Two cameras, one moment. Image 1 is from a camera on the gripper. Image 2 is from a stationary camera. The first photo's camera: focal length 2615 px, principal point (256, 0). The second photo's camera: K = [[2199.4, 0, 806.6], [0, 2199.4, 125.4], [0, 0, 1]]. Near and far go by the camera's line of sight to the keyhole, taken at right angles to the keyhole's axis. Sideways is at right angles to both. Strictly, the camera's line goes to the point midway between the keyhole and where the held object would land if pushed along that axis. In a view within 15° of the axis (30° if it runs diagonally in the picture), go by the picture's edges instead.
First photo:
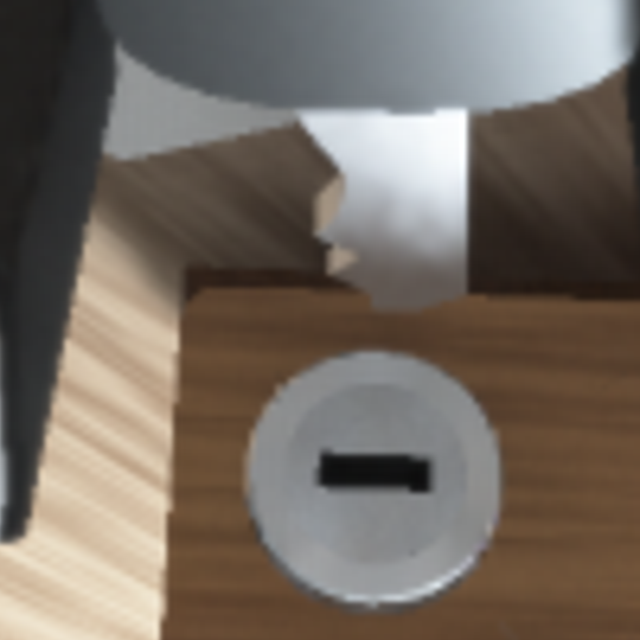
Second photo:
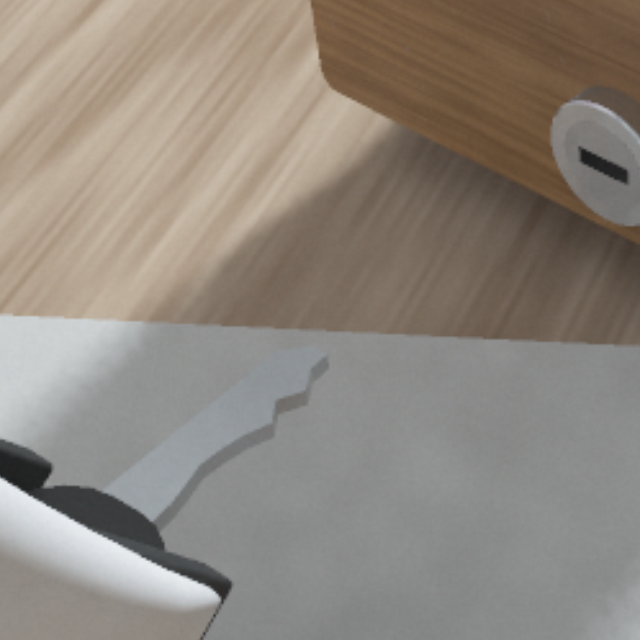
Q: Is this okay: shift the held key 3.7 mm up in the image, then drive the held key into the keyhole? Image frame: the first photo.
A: Not yet. Swing the held key's tail end 3.1 deg right, pivoting on its tip. Then make that move, and guide it straight in.
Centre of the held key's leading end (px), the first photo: (394, 291)
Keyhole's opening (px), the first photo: (375, 472)
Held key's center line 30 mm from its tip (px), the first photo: (381, 95)
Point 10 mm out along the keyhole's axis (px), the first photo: (378, 436)
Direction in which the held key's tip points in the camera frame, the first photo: [0.07, 0.43, 0.90]
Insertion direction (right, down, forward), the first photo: [0.02, 0.43, 0.90]
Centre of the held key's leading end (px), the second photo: (320, 357)
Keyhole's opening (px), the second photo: (603, 165)
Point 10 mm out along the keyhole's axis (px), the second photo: (556, 201)
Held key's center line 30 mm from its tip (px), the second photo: (139, 505)
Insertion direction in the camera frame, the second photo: [0.59, -0.48, 0.64]
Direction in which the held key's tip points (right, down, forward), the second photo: [0.55, -0.50, 0.67]
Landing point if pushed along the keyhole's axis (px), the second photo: (602, 145)
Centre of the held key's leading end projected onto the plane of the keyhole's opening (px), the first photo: (373, 518)
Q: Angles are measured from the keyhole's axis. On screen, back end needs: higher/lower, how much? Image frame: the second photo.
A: Higher, 2.0°
